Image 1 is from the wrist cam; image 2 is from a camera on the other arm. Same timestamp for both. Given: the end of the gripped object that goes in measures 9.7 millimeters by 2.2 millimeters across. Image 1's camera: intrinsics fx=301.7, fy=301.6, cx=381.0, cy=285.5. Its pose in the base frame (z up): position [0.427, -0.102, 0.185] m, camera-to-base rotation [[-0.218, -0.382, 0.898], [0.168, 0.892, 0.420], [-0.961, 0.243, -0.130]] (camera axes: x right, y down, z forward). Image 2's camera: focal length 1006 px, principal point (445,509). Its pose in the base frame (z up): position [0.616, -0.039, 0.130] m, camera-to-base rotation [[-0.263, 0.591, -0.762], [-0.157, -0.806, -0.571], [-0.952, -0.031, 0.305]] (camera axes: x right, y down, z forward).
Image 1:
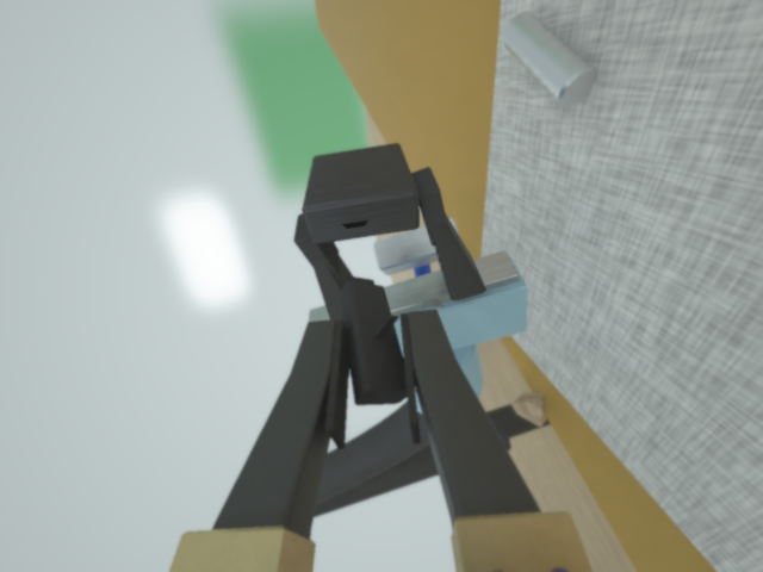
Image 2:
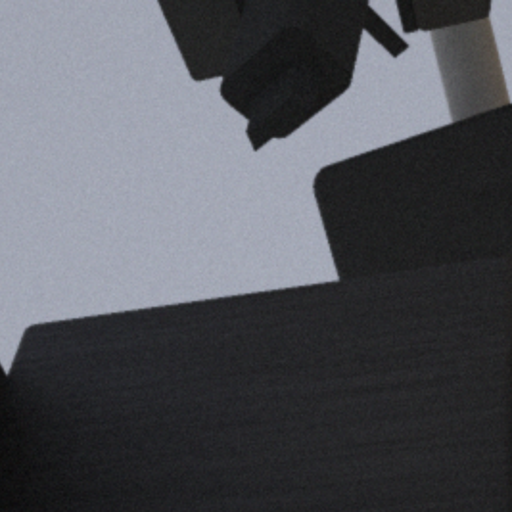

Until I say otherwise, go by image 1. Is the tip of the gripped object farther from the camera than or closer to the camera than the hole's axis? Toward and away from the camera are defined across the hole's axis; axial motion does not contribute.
farther

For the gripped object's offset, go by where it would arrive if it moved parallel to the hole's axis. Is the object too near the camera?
No

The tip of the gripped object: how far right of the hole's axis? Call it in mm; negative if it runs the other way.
0

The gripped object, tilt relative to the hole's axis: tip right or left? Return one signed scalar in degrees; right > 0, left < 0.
-7

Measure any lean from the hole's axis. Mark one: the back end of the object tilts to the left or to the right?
right

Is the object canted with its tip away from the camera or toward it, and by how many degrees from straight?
Tip toward the camera, 5°

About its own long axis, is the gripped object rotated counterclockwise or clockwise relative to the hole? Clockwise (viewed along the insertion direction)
clockwise

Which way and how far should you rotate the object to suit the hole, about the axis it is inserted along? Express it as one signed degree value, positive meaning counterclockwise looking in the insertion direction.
+31°
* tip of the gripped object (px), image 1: (359,279)
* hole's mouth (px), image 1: (355,225)
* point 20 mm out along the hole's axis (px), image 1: (357,257)
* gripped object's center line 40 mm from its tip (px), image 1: (383,396)
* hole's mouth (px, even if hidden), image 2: (255,343)
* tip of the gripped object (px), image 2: (274,123)
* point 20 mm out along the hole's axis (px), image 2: (282,200)
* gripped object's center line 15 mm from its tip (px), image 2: (300,27)
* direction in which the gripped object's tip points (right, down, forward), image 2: [-0.10, 0.88, -0.47]
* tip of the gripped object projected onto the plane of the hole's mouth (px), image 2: (235,308)
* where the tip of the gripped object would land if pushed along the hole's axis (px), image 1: (357,234)
